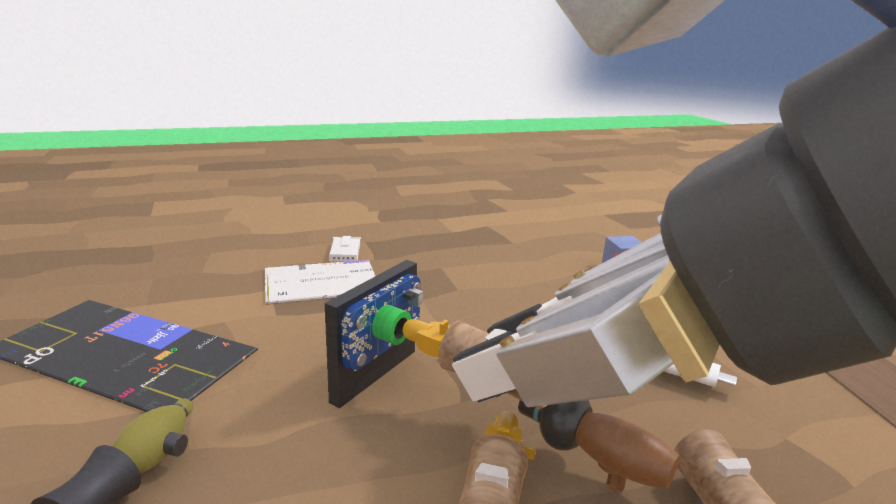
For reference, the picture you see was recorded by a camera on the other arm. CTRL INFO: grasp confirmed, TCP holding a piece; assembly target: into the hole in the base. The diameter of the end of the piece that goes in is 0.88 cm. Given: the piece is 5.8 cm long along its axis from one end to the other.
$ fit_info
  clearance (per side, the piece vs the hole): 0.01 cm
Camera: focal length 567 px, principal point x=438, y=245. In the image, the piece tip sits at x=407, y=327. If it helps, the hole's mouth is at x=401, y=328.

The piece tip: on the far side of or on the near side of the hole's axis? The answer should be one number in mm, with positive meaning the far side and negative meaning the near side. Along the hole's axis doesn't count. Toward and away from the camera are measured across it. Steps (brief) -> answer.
Tip at x=407, y=327, hole at x=401, y=328
Gap along the axis ≈ 2.2 mm
Pushed straight in, it lands at x=403, y=325
Its miss has a component of 1.0 px to the far side
Scale that way ≈ 1.23 px/mm
Offset = 1.0 / 1.23 = 0.8 mm
Final answer: 0.8
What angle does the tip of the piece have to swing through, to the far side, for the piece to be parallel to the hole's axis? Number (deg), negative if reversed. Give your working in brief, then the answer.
If it were straight, the piece would be seen about 60° from end-on
It's seen about 60° from end-on
Its back end leans 60 - 60 = 0°
Final answer: 0
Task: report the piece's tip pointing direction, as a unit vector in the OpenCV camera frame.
[-0.83, -0.24, 0.50]
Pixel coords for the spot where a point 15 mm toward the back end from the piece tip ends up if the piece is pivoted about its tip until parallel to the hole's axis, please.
x=437, y=338
